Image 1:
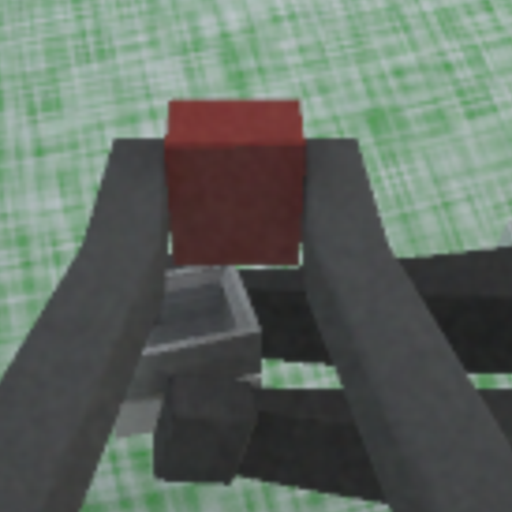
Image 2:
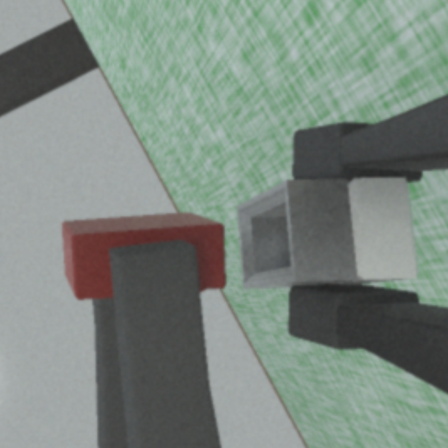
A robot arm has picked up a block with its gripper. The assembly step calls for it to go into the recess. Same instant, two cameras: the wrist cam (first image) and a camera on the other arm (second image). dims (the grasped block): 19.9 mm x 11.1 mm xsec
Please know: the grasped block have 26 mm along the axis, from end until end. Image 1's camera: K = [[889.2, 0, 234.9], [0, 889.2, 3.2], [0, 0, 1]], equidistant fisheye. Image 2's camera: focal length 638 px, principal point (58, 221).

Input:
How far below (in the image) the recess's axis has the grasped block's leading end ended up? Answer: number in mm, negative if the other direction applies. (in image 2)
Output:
1

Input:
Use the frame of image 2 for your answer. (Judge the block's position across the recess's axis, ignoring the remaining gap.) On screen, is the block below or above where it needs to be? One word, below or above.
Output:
below

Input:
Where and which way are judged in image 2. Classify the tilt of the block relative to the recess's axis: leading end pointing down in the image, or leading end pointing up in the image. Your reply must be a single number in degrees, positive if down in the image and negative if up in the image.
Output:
-3

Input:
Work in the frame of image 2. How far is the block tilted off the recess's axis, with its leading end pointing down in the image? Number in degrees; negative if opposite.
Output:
-3

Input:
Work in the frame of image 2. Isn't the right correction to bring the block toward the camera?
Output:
No

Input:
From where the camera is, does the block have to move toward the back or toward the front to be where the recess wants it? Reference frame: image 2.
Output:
back

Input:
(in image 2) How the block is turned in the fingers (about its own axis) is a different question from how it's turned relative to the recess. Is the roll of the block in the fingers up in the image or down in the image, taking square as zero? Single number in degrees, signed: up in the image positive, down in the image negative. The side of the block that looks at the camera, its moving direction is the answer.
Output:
0

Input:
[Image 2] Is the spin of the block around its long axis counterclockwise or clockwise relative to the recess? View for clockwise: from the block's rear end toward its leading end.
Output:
Clockwise
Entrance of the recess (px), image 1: (169, 308)
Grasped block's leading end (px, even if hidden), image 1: (236, 243)
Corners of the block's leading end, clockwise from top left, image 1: (180, 223), (292, 222), (295, 265), (177, 266)
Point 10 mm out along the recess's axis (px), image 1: (165, 268)
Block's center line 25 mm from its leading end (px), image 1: (234, 124)
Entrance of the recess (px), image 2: (262, 239)
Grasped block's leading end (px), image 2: (208, 246)
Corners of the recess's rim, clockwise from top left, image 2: (242, 217), (281, 199), (286, 265), (246, 274)
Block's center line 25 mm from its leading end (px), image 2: (72, 257)
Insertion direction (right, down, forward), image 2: [1.00, -0.02, 0.06]
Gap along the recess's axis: 15 mm
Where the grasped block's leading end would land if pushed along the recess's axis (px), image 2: (287, 244)
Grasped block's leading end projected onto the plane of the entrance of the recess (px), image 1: (238, 305)

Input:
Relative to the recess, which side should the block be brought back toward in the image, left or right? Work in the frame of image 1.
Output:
Left

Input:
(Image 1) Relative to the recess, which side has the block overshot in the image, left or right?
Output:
Right
